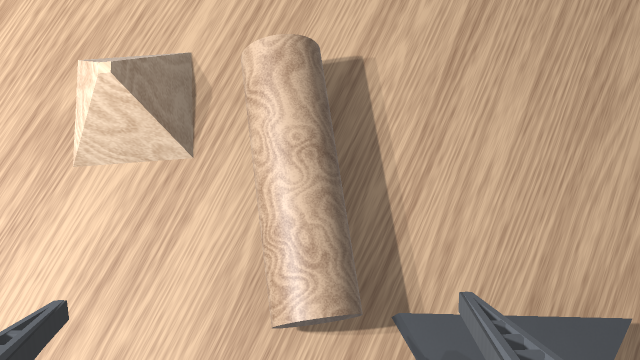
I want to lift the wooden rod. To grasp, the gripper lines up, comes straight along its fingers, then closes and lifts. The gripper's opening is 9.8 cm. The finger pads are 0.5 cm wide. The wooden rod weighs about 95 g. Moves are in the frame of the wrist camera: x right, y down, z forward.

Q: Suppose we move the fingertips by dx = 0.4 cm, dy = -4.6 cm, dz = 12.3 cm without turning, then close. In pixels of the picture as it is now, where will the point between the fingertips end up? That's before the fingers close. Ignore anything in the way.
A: (299, 148)

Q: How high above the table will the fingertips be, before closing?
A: 2.3 cm

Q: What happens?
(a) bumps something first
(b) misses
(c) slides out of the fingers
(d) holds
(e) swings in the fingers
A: d

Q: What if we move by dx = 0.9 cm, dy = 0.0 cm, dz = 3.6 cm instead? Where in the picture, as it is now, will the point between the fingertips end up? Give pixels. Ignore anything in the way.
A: (303, 280)

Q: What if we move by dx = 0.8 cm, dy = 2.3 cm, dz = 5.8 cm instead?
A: (303, 333)

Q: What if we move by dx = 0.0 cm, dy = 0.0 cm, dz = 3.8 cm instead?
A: (275, 279)

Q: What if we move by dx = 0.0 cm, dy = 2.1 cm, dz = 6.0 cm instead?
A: (280, 327)

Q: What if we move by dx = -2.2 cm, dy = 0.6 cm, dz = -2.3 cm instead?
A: (149, 354)

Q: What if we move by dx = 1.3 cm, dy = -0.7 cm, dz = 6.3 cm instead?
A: (317, 249)
